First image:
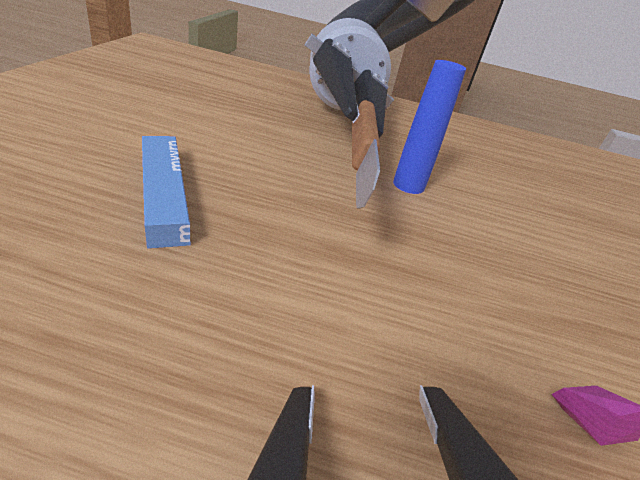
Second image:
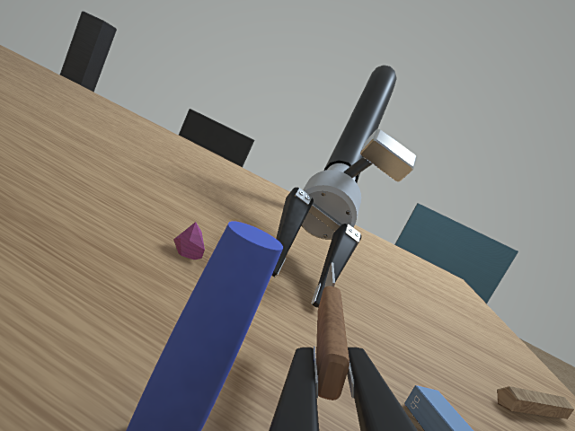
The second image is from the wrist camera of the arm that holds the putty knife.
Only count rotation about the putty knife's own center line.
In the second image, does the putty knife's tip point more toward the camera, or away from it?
Away
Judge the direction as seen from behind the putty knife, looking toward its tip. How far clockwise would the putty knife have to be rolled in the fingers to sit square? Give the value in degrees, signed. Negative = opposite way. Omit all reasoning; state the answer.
-14
